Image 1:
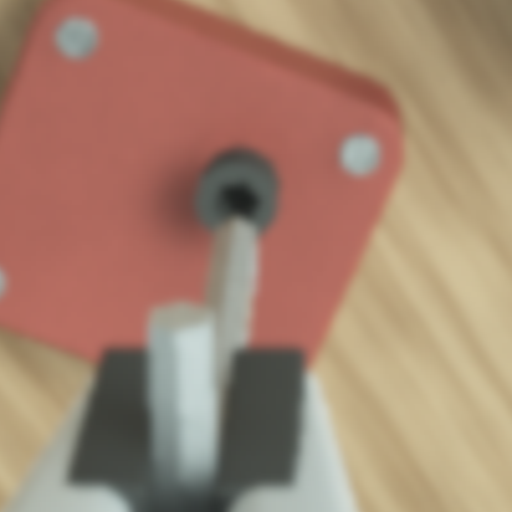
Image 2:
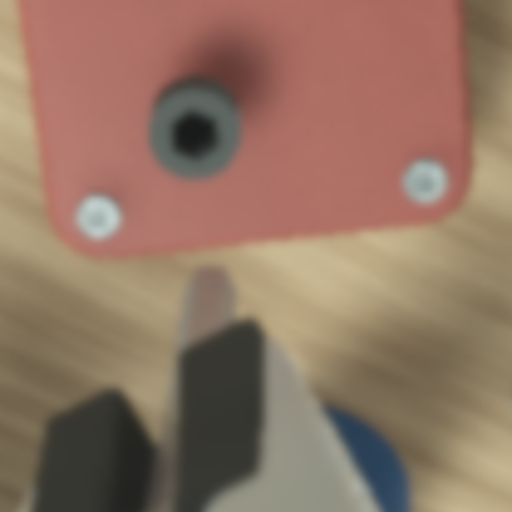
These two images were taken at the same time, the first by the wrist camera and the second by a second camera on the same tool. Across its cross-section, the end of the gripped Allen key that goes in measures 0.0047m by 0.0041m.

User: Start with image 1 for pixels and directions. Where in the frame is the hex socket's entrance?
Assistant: (237, 203)
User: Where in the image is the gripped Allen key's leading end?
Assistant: (236, 238)
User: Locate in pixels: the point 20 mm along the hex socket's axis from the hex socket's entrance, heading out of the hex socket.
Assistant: (227, 264)
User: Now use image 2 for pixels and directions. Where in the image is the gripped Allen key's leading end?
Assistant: (211, 287)
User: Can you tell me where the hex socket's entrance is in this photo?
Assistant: (194, 135)
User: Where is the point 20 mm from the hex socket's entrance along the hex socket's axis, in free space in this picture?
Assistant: (193, 191)
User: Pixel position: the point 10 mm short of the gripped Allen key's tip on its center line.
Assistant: (207, 318)
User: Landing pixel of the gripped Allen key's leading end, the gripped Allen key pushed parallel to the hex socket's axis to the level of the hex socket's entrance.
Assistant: (209, 193)
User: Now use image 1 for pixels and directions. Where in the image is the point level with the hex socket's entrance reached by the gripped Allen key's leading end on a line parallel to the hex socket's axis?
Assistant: (250, 151)
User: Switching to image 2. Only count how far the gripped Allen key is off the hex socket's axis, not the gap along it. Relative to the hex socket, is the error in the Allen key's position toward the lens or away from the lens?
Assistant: Away from the lens
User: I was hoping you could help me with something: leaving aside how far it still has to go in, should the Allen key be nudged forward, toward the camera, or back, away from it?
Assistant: forward
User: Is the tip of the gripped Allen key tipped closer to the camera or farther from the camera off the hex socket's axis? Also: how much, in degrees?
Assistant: farther, 4°
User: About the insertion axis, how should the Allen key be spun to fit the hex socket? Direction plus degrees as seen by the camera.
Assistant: CW 23°
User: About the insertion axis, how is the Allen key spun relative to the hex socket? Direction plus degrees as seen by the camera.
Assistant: CCW 23°
